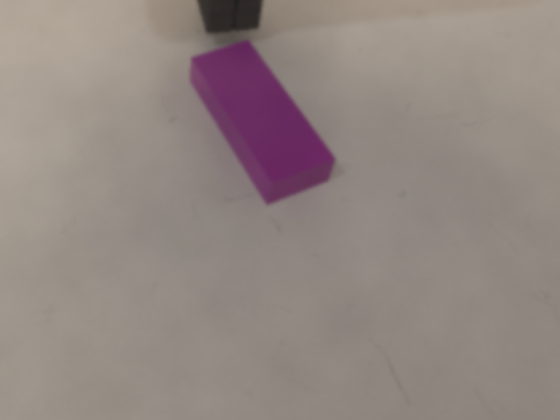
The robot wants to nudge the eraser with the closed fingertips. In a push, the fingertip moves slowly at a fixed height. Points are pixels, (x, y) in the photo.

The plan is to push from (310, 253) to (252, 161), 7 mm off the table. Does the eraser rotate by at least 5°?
Yes
